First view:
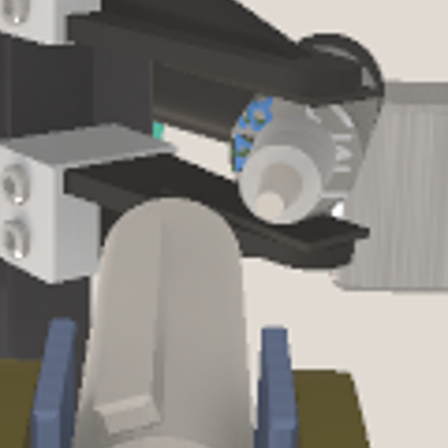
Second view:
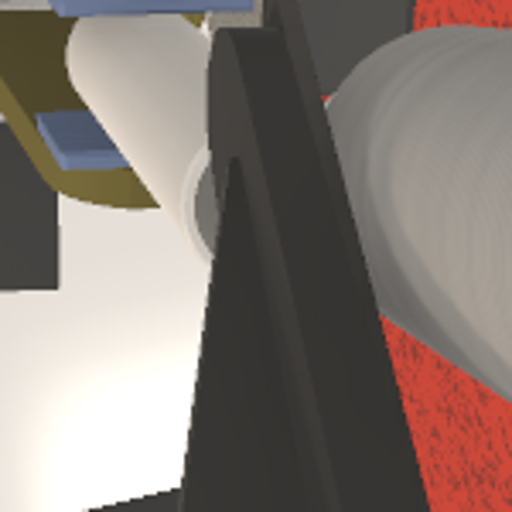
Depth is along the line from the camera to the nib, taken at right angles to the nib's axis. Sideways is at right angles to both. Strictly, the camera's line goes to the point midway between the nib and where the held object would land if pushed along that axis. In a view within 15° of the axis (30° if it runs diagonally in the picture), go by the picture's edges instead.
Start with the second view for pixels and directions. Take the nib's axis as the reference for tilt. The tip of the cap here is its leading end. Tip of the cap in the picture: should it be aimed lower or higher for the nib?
higher
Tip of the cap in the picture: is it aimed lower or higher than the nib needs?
lower
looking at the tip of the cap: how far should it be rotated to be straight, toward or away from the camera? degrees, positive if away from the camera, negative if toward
-8°
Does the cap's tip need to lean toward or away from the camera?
It needs to lean toward the camera.
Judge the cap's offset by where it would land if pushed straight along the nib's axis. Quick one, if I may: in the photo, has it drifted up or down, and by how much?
Down, 6.3 mm
